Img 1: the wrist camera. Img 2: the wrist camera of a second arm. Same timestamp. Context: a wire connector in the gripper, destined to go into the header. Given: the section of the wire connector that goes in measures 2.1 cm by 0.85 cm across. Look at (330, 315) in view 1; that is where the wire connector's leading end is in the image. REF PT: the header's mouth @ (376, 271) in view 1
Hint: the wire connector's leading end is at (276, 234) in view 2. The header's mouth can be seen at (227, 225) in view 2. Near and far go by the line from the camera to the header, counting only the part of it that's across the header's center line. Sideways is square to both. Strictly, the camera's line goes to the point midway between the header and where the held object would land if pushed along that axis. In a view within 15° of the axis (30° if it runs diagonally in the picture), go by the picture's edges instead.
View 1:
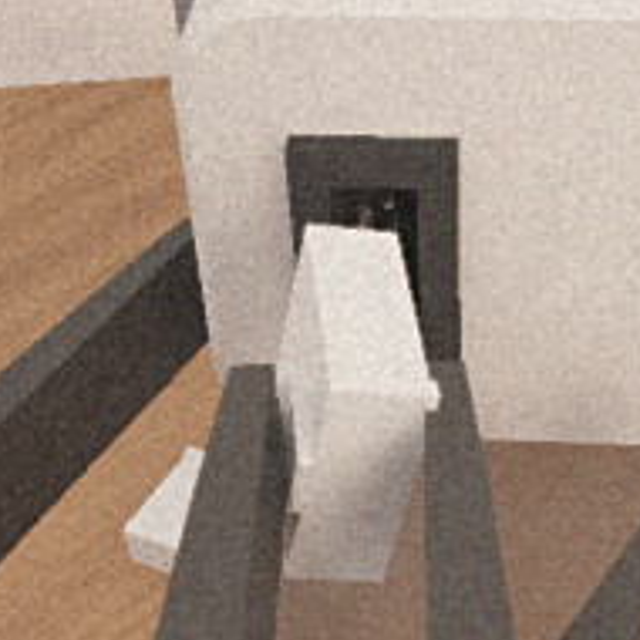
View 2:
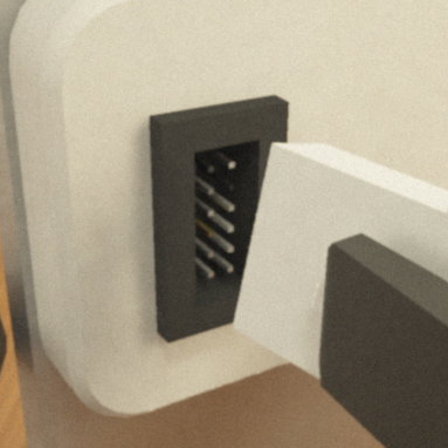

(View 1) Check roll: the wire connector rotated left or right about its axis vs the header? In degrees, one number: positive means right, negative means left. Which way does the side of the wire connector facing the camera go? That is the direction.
14

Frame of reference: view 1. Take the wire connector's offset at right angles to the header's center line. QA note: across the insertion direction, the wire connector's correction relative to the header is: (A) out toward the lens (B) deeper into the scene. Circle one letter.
B

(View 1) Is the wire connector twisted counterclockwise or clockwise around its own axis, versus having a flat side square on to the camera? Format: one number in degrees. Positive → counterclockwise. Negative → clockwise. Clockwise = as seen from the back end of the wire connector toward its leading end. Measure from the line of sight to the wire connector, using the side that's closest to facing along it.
-17

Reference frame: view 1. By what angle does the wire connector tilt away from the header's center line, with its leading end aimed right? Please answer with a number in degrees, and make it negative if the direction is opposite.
-12

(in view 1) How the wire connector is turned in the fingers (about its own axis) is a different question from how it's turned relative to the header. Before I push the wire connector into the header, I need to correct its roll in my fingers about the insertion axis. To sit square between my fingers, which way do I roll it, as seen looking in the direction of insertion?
Counterclockwise

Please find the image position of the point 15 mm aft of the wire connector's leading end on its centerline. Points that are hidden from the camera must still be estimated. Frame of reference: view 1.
(347, 419)

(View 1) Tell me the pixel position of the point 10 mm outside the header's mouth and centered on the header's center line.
(367, 330)

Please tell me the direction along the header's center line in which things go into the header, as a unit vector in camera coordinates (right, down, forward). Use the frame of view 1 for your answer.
[0.06, -0.66, 0.75]

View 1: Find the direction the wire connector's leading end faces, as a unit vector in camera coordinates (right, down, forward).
[-0.15, -0.65, 0.74]

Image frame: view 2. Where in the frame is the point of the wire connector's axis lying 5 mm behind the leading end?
(309, 251)

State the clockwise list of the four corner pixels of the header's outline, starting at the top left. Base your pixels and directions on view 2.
(194, 152), (259, 139), (255, 290), (195, 307)

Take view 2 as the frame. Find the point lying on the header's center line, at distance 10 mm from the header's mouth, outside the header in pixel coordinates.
(269, 258)

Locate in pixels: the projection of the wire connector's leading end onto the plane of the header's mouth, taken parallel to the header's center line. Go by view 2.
(208, 185)

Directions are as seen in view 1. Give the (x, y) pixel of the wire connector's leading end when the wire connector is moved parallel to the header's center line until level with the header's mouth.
(348, 223)

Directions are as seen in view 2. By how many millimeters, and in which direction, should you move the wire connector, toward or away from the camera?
6.3 mm away from the camera

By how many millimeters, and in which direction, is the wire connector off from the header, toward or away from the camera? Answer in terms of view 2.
6.3 mm toward the camera
